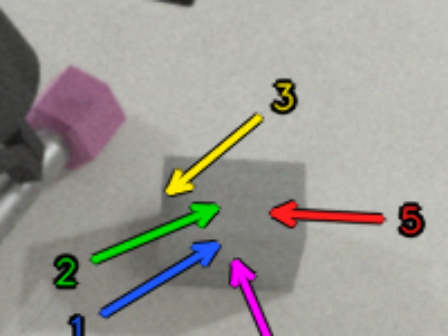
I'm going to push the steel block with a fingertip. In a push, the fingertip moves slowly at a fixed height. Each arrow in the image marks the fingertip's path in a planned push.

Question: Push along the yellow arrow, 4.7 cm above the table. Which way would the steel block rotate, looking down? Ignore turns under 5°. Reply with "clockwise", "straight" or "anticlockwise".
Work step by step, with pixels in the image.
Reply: The push goes from [258, 118] to [170, 191].
In the image, it goes mostly left.
The center of mass is at [229, 225]. Projected to the push's height, it's at [232, 206].
The push's line passes above the center of mass.
Pushing left, above the center of mass, turns it counterclockwise.
Answer: anticlockwise
